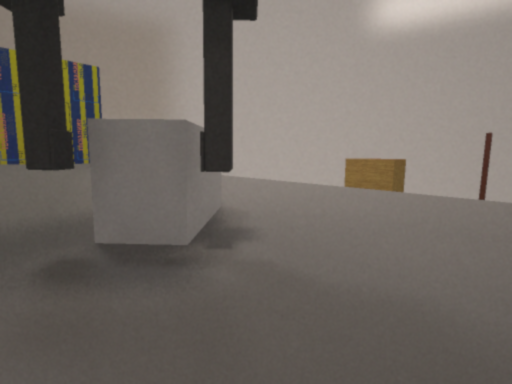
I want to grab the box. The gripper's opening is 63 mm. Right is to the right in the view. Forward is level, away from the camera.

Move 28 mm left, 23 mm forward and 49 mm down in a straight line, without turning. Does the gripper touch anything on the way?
Yes
